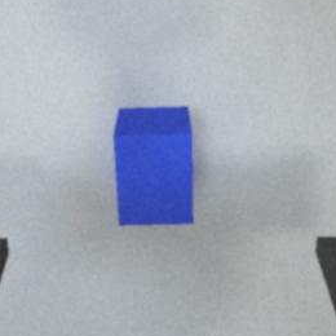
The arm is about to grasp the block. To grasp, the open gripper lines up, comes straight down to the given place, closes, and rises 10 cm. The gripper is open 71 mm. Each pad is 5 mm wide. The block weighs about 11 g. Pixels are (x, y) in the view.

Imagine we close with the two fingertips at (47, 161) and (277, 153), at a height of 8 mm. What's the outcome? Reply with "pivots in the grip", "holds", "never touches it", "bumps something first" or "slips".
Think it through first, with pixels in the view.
Way in: clear.
The fingers overlap it by 11 mm from their tips.
Width at the pads: 21 mm
Once gripped, the pads press on it head-on.
Weight: about 11 g
Center of mass: (154, 163), 1 mm horizontally from the middle of where it's gripped
The pads can hold that.
Answer: holds
